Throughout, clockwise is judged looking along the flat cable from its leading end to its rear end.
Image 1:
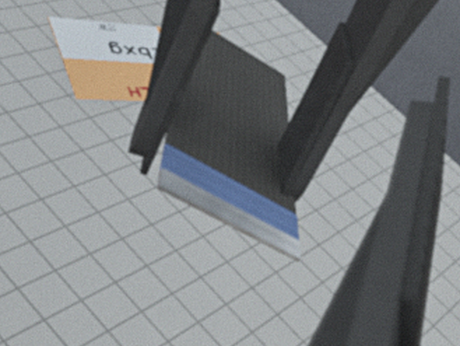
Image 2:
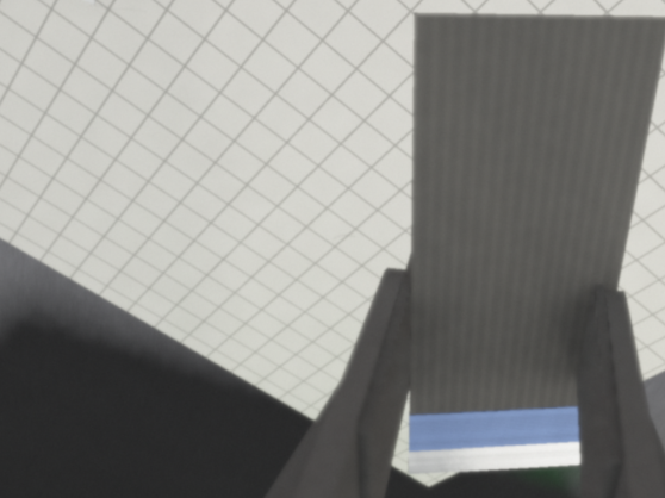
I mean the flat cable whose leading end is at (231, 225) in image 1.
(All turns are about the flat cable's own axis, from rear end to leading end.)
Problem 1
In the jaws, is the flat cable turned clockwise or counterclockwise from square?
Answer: Clockwise

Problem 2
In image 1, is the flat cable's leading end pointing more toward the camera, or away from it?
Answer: Toward
